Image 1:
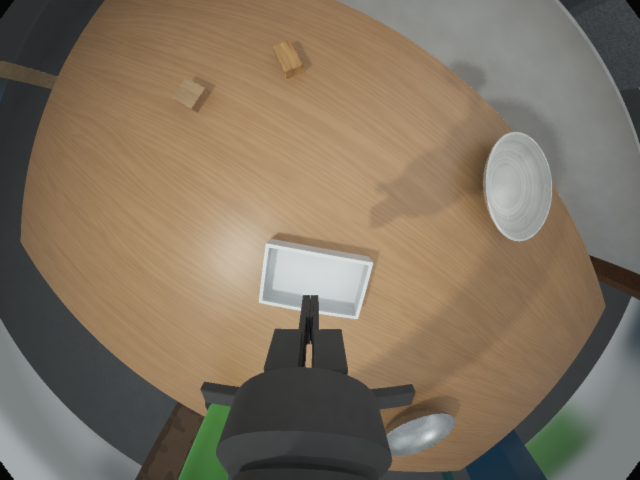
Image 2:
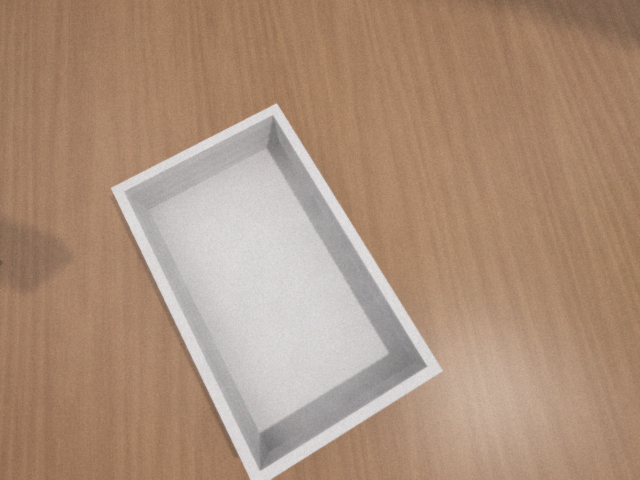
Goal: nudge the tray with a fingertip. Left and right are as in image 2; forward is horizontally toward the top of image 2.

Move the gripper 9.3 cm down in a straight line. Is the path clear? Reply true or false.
true
